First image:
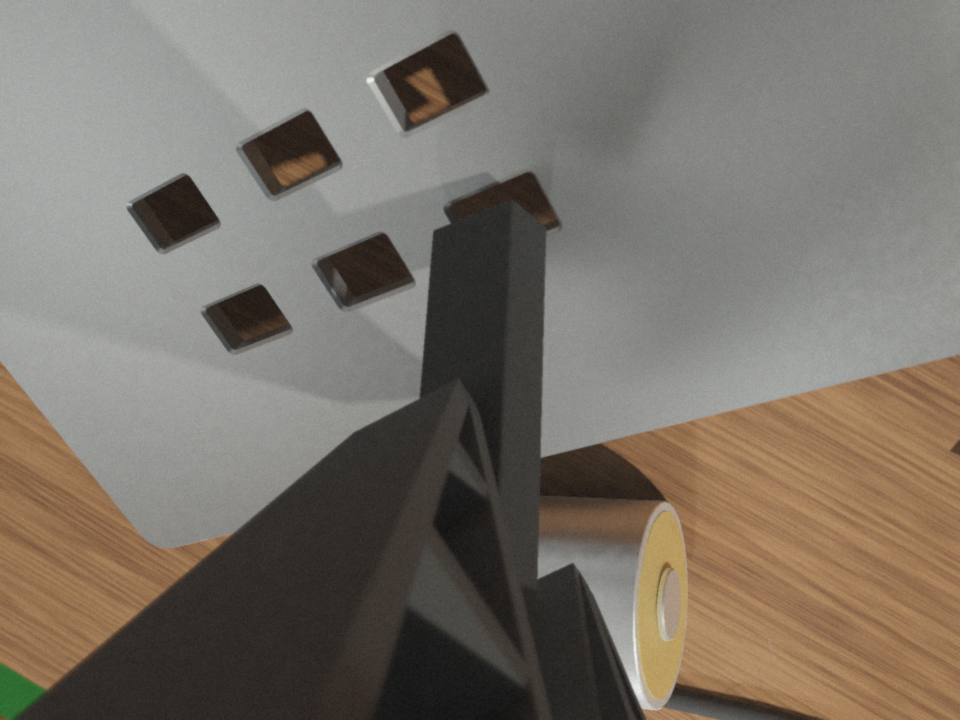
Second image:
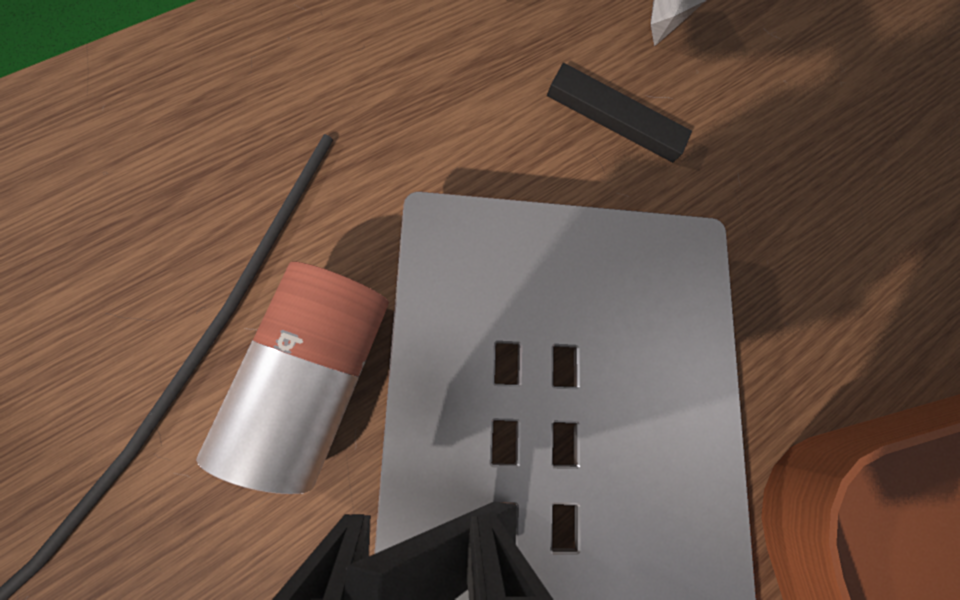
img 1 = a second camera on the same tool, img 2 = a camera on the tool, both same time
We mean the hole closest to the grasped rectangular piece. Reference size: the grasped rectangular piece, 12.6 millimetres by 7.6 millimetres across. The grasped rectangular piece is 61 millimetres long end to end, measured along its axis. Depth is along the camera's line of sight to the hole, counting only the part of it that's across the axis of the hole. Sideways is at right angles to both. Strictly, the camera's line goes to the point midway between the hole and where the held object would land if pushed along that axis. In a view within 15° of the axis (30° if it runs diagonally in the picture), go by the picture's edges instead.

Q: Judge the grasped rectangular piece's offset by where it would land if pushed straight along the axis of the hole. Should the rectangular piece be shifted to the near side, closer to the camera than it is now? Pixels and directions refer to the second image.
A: No
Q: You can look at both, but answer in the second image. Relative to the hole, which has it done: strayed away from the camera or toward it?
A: toward
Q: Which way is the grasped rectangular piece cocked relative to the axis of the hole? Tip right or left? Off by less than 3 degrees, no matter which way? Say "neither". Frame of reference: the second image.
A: Right
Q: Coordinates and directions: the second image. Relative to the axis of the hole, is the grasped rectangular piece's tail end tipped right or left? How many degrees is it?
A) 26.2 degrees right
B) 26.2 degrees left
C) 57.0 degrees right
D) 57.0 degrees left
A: B
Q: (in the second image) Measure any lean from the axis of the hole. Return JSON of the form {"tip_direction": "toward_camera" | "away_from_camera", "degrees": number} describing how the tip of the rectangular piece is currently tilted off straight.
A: {"tip_direction": "away_from_camera", "degrees": 19.8}
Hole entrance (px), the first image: [501, 217]
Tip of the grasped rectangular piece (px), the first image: [489, 228]
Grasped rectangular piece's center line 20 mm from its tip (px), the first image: [481, 370]
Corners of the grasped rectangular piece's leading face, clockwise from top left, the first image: [431, 229], [512, 197], [547, 227], [468, 256]
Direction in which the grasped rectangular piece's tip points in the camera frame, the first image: [0.05, -0.89, 0.45]
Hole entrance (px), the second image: [502, 528]
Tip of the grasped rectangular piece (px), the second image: [504, 526]
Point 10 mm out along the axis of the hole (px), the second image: [509, 539]
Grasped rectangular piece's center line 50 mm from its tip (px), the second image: [400, 588]
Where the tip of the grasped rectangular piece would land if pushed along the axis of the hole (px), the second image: [503, 524]
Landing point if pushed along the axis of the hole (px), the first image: [495, 220]
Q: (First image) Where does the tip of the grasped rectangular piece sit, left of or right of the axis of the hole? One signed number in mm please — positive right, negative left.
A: -0.5
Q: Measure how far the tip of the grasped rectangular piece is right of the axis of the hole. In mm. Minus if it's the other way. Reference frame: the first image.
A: -0.5
